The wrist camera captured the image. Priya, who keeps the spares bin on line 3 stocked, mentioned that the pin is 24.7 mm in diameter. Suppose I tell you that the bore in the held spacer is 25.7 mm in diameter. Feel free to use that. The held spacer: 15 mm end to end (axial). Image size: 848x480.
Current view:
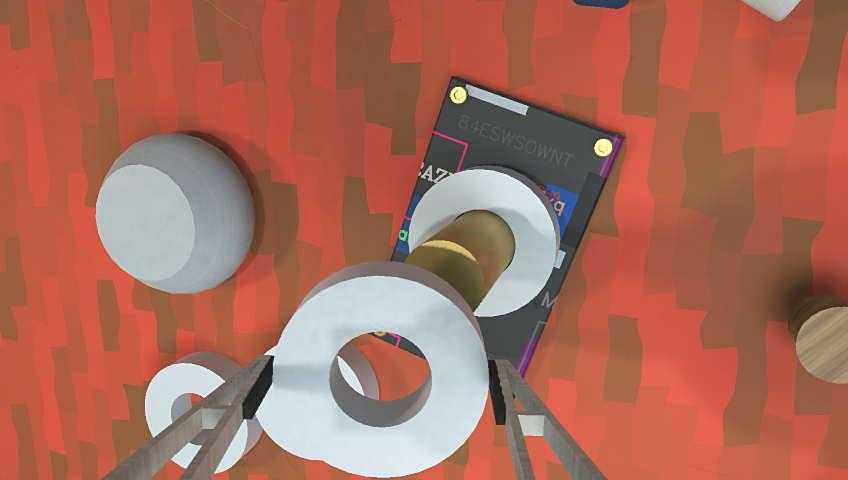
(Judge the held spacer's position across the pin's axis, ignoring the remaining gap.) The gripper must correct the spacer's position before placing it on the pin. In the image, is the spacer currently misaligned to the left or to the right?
To the left
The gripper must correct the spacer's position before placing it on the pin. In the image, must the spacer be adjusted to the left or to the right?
To the right
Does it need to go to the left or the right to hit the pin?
right
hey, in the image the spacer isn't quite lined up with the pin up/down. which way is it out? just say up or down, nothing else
down
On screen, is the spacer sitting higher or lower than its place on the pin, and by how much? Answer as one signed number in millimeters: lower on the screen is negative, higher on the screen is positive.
-17.3 mm
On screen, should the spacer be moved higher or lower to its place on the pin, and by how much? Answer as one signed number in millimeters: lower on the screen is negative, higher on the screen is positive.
+17.3 mm
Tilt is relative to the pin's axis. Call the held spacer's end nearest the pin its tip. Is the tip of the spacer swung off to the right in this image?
No.
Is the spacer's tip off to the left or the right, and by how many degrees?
The left, 16°
